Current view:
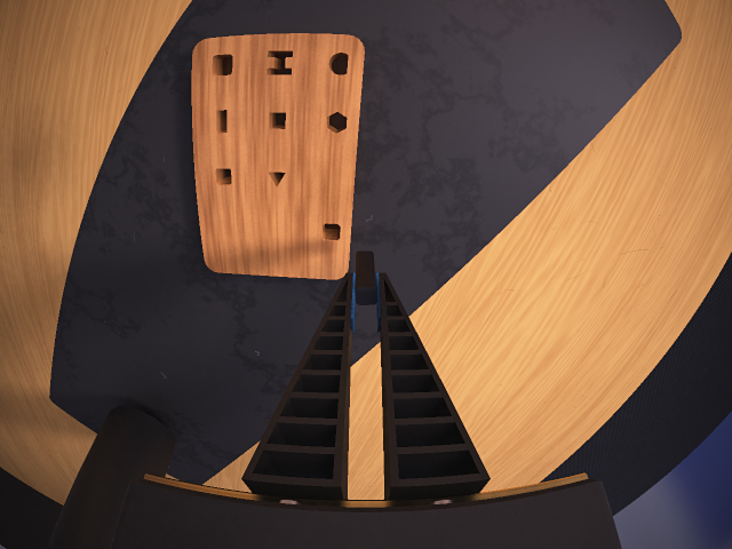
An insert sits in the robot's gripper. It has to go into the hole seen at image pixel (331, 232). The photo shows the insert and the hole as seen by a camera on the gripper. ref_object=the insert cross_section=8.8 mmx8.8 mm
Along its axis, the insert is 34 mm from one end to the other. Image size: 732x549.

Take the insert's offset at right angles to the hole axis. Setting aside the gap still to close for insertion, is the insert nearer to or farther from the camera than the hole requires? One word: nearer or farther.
farther
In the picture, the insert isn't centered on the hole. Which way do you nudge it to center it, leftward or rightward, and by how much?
Leftward, 18.2 mm
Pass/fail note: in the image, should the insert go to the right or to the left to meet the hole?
To the left
